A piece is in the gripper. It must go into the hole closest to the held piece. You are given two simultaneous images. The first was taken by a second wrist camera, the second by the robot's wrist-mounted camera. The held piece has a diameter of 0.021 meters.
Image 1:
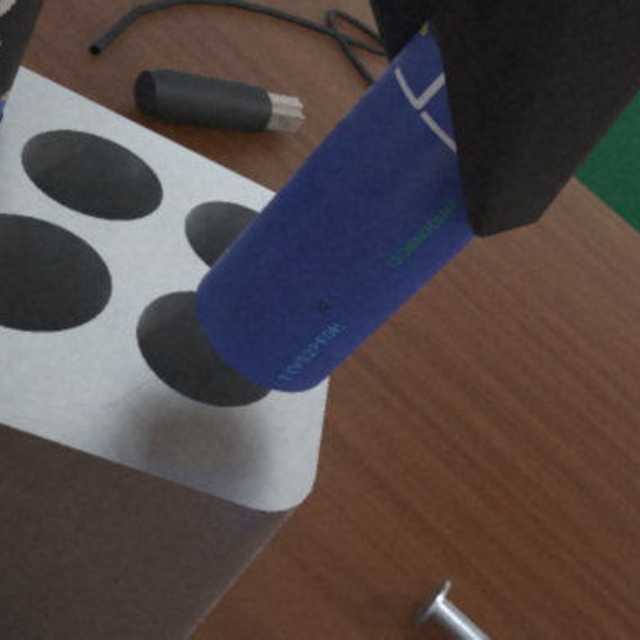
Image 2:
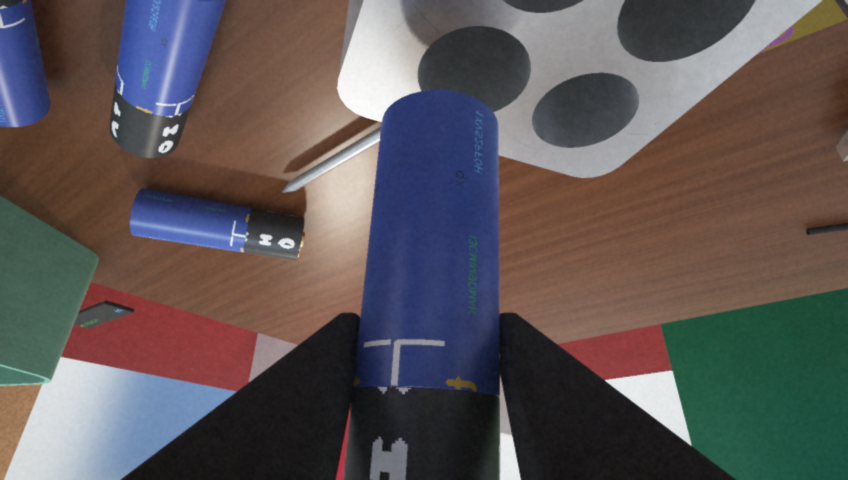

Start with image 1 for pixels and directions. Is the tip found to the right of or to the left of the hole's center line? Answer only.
right
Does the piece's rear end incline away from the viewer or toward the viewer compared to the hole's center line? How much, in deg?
away, 1.9°
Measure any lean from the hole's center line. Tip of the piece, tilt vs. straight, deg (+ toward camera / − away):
1.9°
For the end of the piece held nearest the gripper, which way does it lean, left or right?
right
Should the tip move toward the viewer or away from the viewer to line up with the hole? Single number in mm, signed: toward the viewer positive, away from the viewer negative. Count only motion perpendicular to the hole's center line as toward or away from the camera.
-4.9
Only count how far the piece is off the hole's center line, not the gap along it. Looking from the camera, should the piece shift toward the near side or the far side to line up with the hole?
Far side
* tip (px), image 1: (265, 327)
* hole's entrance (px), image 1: (212, 346)
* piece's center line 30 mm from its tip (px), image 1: (409, 179)
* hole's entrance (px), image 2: (473, 75)
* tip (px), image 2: (439, 126)
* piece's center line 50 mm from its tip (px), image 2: (424, 424)
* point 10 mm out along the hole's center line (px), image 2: (476, 114)
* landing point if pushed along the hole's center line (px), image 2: (438, 80)
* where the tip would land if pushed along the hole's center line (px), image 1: (227, 383)
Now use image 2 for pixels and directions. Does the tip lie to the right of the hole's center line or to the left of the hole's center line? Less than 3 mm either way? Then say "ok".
left
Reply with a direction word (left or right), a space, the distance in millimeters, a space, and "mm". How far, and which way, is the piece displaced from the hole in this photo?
left 6.7 mm
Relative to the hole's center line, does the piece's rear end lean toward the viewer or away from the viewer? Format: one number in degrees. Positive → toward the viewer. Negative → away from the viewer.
-7.4
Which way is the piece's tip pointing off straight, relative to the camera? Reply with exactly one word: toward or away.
toward
